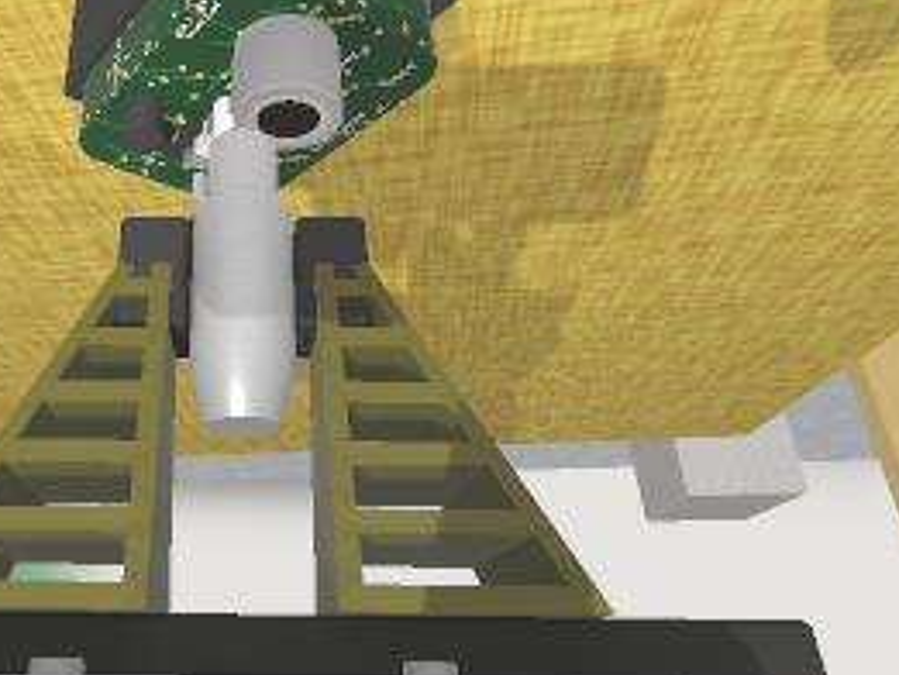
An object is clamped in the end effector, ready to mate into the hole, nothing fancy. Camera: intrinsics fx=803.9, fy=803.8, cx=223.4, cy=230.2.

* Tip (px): (242, 140)
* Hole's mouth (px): (287, 120)
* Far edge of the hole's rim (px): (287, 138)
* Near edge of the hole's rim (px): (288, 100)
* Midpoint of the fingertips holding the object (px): (242, 238)
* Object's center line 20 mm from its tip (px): (242, 250)
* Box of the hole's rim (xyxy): [255, 100, 320, 138]
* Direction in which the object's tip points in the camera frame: [0.01, -0.87, 0.49]
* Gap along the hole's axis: 7.3 mm
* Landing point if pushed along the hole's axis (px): (242, 103)
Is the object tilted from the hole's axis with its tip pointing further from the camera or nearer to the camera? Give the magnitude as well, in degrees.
1.6° further
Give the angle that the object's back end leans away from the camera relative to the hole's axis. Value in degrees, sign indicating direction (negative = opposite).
-1.6
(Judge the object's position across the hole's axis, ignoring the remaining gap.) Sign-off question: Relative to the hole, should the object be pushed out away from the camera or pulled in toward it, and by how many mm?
Out away from the camera, 4.9 mm
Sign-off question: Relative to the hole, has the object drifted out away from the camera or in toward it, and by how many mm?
In toward the camera, 4.9 mm
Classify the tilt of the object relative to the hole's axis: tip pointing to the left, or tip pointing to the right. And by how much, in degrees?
0.1° left
